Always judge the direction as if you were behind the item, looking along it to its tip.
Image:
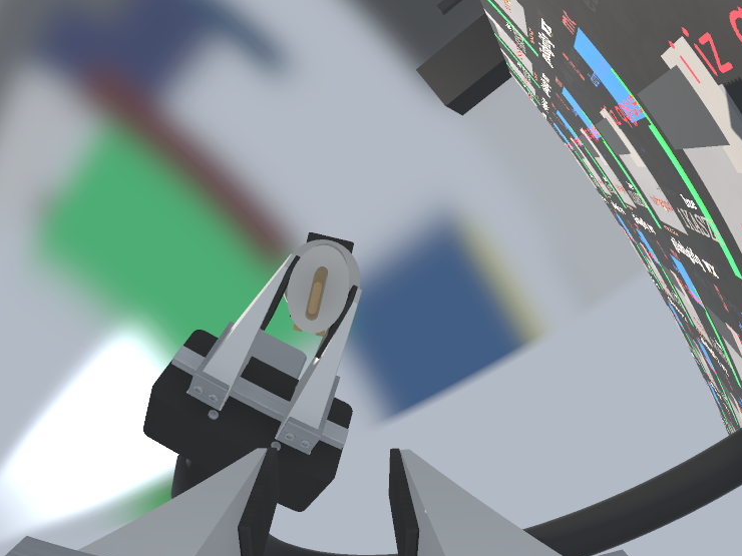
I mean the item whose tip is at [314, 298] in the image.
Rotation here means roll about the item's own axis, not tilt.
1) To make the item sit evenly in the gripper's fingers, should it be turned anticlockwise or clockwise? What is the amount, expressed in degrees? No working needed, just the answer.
14° anticlockwise
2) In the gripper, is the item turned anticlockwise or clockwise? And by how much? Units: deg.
14° clockwise
